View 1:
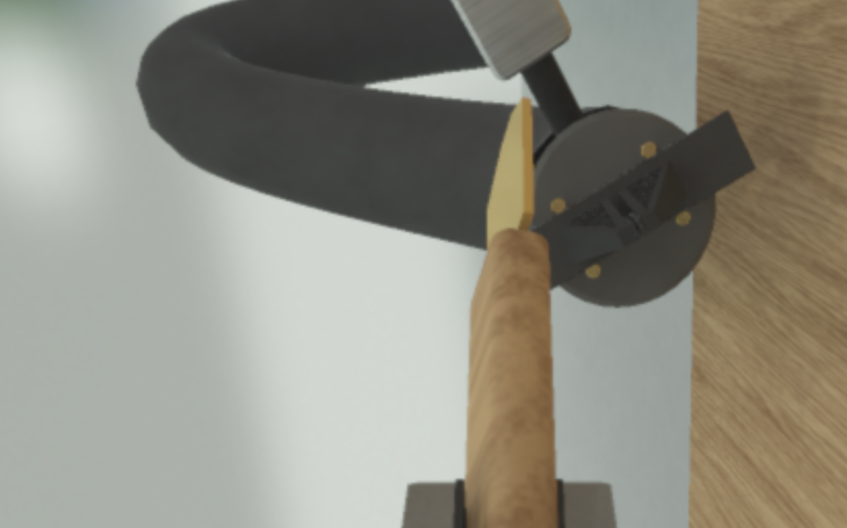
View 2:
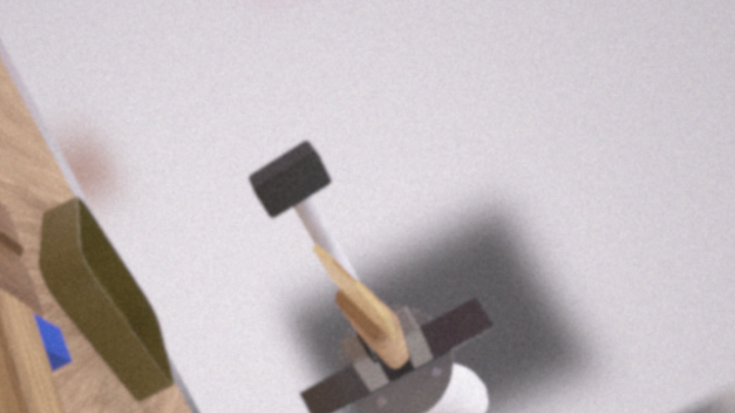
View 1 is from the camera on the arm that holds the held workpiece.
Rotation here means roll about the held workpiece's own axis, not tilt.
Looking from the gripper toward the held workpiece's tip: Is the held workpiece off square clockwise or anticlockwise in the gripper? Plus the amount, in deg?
15° clockwise

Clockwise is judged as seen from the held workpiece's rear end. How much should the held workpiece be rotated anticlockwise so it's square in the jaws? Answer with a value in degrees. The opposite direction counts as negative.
15

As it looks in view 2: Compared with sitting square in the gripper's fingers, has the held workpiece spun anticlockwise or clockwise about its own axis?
anticlockwise

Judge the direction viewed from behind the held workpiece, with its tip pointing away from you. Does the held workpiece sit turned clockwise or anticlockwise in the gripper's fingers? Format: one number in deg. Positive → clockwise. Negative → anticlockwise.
15
